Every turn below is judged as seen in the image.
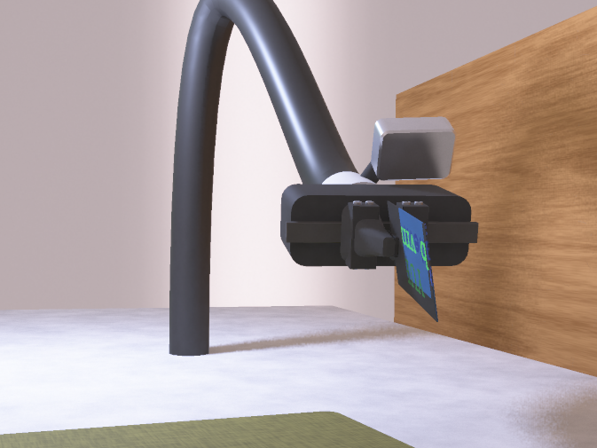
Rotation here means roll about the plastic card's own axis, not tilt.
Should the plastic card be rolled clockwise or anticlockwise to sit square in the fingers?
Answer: Clockwise
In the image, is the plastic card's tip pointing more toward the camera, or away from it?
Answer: Toward
